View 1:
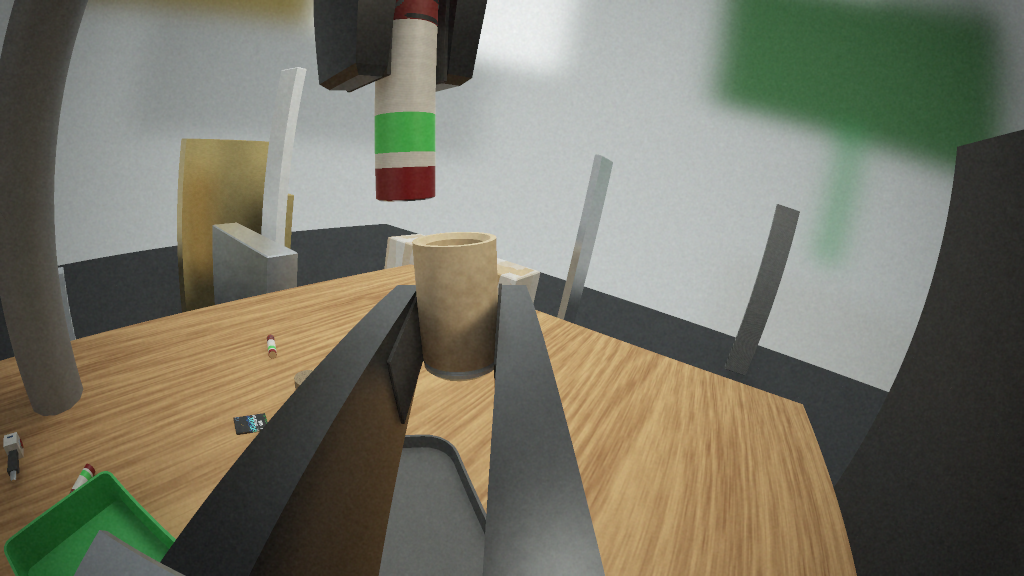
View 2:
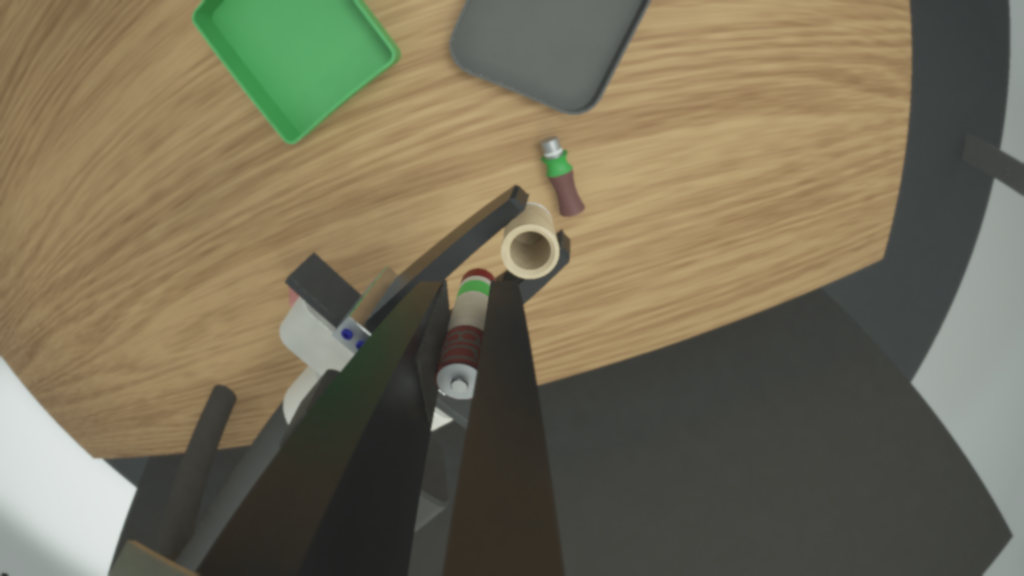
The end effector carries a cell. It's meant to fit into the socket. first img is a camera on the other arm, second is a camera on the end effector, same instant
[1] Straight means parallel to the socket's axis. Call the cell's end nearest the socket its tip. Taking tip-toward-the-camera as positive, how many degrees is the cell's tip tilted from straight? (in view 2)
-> 2 degrees
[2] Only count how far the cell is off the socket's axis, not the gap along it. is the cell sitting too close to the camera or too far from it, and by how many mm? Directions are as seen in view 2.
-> too far from the camera, 7.9 mm
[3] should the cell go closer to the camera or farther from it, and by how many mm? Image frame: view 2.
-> closer to the camera, 7.9 mm
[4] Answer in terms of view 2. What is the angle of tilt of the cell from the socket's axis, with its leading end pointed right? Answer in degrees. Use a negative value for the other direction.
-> -1
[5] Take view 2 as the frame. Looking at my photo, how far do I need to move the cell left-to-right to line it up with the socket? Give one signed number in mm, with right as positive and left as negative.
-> +14.4 mm
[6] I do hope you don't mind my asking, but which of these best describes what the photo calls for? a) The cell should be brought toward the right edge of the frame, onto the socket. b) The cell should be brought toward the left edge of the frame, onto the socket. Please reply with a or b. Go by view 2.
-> a
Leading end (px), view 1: (405, 198)
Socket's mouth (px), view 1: (454, 238)
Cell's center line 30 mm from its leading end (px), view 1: (407, 32)
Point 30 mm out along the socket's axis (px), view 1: (449, 98)
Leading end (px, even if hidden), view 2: (478, 283)
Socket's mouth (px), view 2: (530, 252)
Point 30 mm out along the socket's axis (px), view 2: (532, 296)
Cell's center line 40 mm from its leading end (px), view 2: (462, 369)
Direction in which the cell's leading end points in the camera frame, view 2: [0.02, -0.46, 0.89]
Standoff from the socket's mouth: 10.0 mm
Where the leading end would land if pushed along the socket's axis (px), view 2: (482, 270)
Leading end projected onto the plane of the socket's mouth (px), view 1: (409, 254)
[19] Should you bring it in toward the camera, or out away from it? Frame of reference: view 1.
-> Out away from it
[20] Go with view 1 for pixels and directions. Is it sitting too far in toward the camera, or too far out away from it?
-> Too far in toward the camera
